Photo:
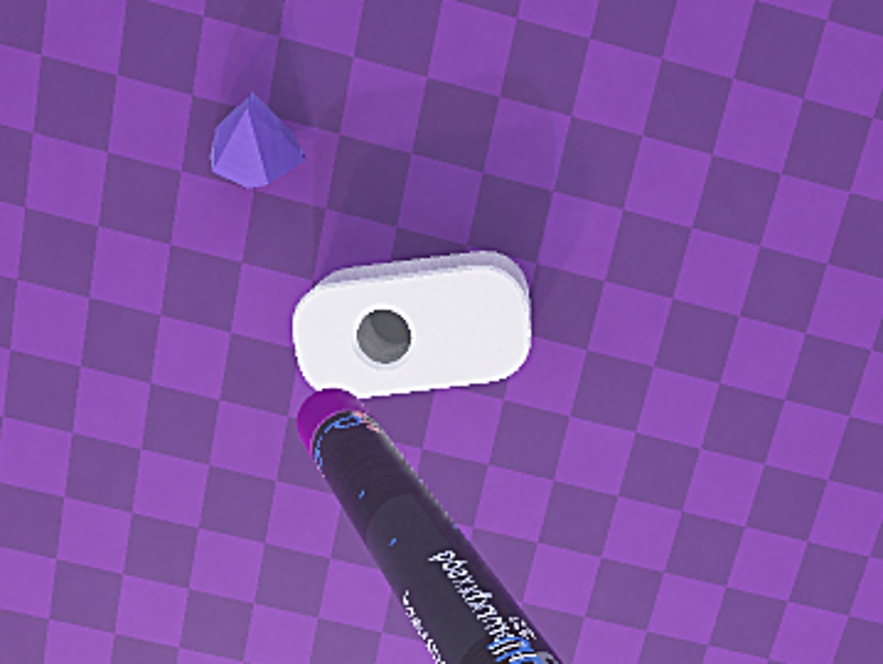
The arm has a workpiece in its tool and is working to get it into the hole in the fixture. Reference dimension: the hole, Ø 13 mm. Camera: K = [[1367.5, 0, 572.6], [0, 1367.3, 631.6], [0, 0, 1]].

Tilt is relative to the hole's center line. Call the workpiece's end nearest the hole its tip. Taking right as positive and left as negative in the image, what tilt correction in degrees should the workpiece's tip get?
20°
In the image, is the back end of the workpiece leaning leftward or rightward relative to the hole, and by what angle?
Rightward, 20°
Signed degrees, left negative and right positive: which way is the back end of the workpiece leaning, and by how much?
+20°
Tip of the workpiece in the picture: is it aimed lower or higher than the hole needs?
higher
